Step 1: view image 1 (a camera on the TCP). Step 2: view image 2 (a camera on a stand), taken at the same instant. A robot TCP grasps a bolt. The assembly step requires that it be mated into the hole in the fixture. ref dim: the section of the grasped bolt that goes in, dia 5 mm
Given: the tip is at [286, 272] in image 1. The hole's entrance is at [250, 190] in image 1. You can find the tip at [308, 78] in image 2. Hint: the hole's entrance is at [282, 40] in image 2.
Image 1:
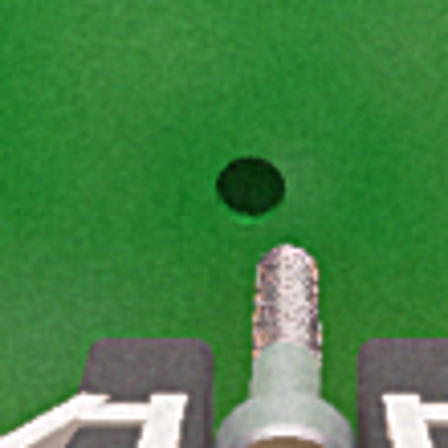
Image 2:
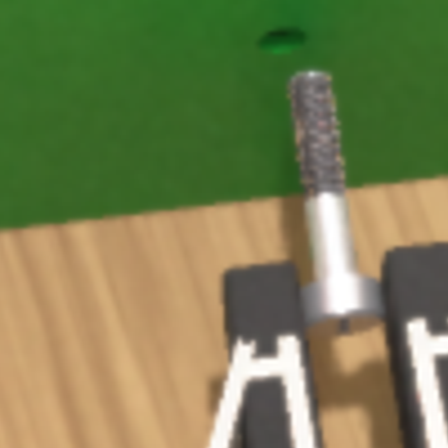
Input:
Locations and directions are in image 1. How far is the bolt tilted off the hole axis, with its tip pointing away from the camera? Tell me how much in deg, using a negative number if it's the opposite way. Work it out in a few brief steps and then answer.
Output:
If it were straight, the bolt would be seen about 21° from end-on
It's seen about 29° from end-on
Its tail end leans 29 - 21 = 8° further from the camera, so its tip points nearer to the camera
Final answer: -8
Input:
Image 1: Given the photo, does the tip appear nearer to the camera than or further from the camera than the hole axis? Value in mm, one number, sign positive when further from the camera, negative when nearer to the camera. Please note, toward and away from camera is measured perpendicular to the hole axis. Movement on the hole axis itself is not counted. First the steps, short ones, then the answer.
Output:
Image 1: tip at [286, 272], hole at [250, 190]
Image 2: tip at [308, 78], hole at [282, 40]
Let g be the gap along the axis, d the offset away from image 1's camera, and s the offset to the right in image 1
s ≈ 3.0 mm
In image 1 it looks 6.3 mm out along the axis: 0.32 g + 0.95 d - 0.03 s = 6.3
In image 2 it looks 4.7 mm out along the axis: 0.89 g + 0.46 d + 0.05 s = 4.7
Solving: g = 2.0 mm, d = 6.1 mm
Final answer: 6.1
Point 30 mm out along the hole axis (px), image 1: [241, 341]
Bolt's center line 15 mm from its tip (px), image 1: [285, 373]
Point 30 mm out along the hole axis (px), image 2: [320, 284]
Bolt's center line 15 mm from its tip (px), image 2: [326, 204]
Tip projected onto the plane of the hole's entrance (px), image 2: [306, 63]
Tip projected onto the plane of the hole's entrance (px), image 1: [286, 263]
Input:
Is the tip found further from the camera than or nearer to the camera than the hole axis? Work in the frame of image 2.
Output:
Further
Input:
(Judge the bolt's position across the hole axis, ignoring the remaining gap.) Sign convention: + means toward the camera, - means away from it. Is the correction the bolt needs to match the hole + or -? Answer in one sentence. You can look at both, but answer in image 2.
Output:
The correction is +.
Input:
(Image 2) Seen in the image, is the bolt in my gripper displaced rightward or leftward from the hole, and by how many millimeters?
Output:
Rightward, 2.3 mm
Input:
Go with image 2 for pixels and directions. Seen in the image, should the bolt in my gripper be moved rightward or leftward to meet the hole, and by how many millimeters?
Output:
Leftward, 2.3 mm
